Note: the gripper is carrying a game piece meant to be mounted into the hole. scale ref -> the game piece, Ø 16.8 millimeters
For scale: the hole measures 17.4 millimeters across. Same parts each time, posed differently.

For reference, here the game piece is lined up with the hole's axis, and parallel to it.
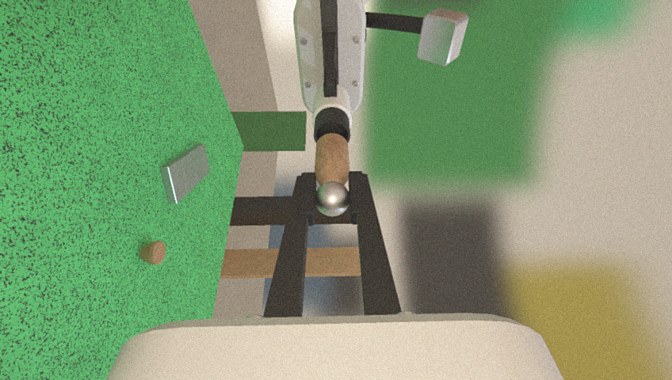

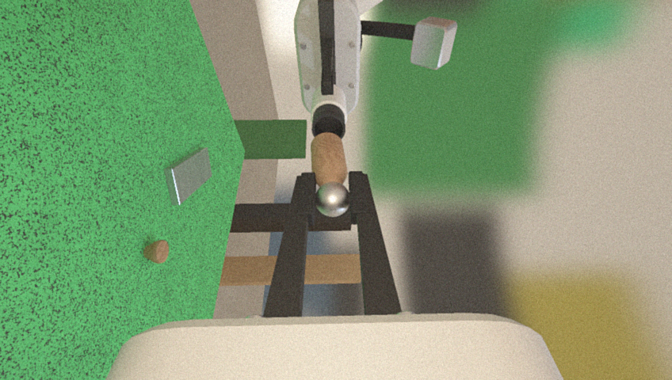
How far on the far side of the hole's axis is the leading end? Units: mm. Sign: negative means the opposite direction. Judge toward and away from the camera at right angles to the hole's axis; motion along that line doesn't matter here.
-5.0

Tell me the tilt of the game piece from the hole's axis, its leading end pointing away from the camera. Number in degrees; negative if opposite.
-3
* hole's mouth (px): [328, 129]
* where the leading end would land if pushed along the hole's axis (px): [327, 122]

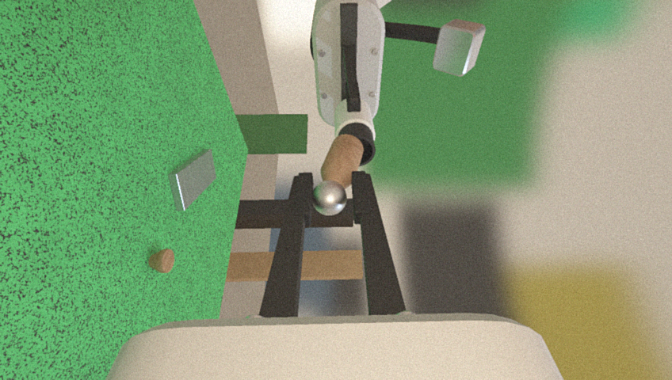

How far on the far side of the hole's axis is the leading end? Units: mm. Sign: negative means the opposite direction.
-5.8

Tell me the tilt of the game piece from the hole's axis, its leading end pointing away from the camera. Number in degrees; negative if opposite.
2
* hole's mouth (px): [356, 151]
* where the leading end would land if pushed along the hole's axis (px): [347, 143]

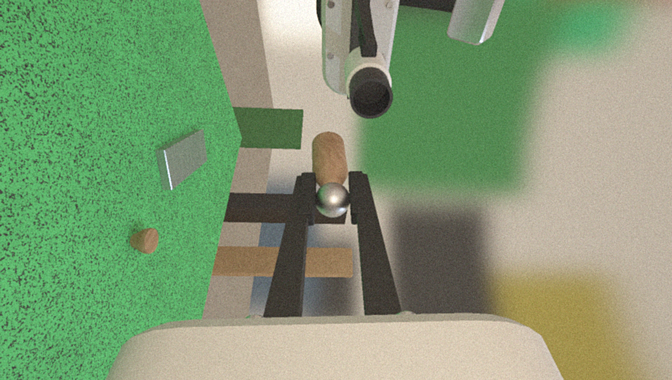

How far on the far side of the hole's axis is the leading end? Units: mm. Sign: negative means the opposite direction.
21.4

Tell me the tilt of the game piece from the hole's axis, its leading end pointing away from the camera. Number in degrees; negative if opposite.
-4
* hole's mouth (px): [371, 99]
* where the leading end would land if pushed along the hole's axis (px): [327, 141]

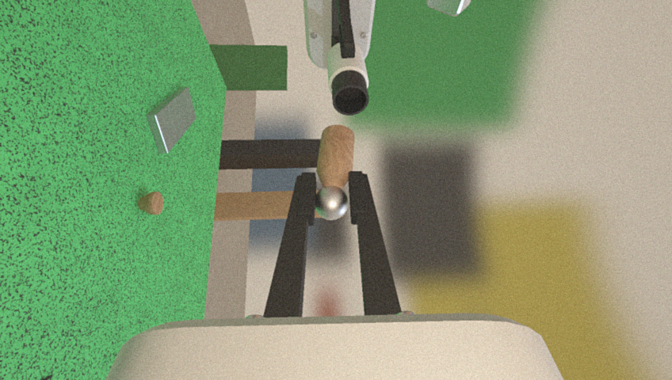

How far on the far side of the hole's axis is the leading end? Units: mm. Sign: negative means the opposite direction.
0.4

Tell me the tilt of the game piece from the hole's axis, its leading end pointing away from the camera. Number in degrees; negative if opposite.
-3
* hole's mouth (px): [350, 101]
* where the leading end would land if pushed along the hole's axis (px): [335, 103]

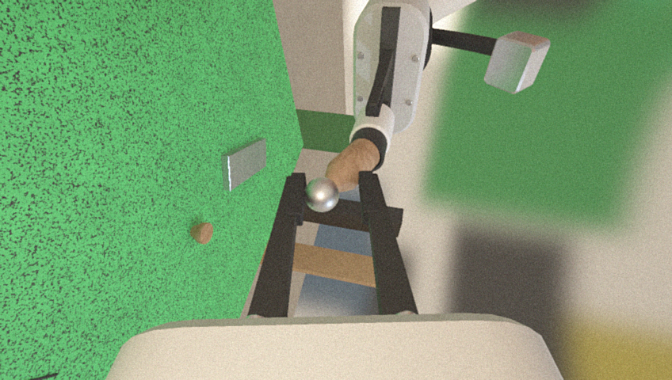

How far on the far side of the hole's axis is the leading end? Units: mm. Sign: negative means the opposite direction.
-4.5
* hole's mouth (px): [365, 157]
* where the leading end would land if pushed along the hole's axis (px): [366, 150]

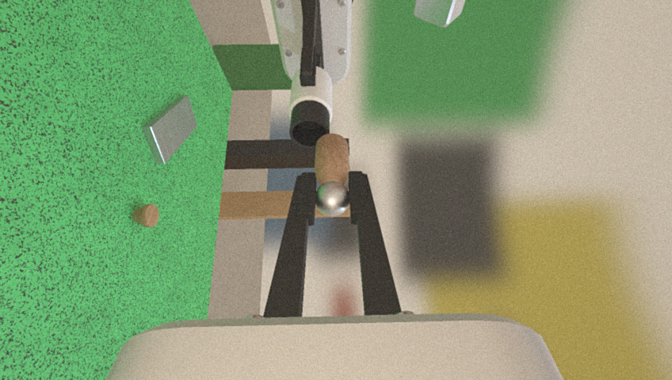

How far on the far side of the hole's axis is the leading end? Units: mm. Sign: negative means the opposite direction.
6.8

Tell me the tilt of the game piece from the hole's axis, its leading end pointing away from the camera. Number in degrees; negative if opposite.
12
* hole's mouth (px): [309, 134]
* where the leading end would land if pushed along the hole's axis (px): [332, 144]

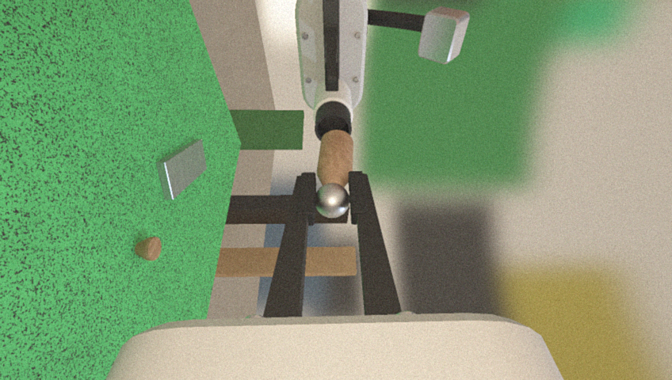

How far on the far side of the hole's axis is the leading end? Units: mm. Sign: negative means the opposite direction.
0.3

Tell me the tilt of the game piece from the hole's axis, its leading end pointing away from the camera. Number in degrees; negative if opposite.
-5
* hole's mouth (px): [333, 130]
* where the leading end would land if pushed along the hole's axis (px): [336, 130]
